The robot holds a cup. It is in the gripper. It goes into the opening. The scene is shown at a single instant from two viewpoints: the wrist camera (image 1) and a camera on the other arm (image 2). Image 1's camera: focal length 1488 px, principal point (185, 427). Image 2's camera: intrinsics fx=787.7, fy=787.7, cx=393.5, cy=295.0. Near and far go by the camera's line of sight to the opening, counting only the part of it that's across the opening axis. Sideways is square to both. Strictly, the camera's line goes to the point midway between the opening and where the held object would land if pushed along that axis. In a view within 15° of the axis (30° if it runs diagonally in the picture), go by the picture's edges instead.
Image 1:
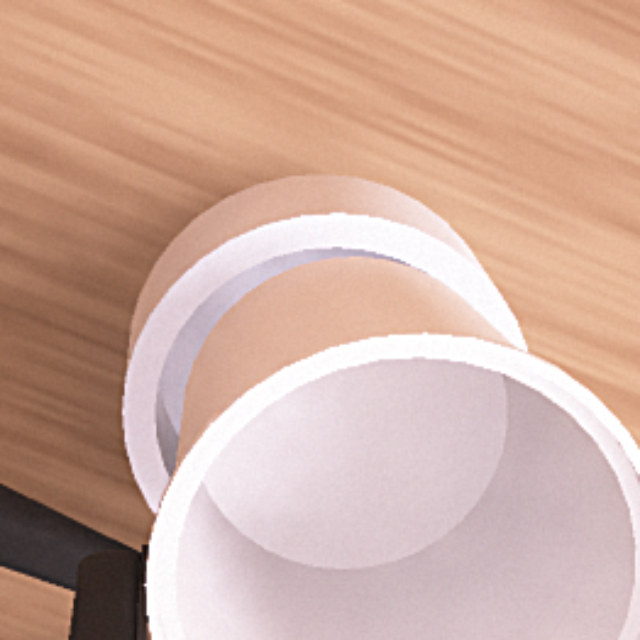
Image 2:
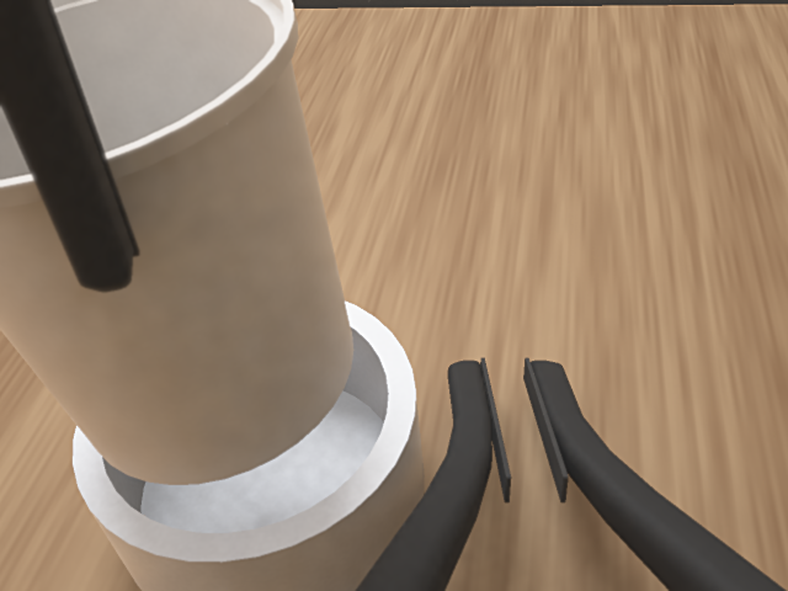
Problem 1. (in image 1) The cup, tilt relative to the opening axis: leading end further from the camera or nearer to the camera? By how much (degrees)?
4° further
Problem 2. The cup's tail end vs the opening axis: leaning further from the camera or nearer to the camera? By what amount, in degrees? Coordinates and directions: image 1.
4° nearer
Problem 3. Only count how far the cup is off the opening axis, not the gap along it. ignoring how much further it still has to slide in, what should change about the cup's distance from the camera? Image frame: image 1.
make it farther
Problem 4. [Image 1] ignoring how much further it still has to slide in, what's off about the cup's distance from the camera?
it's too close
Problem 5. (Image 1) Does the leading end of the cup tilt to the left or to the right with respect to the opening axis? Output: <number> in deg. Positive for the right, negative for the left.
-1
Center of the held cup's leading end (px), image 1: (348, 420)
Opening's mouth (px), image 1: (327, 415)
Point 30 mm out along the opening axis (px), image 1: (353, 520)
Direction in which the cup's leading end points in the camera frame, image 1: [-0.01, -0.31, 0.95]
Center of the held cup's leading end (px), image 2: (219, 367)
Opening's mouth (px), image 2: (245, 404)
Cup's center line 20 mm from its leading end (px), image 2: (171, 263)
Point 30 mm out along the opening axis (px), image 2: (193, 248)
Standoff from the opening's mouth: 7.1 mm
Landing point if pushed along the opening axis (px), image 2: (230, 398)
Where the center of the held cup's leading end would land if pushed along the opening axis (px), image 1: (342, 398)
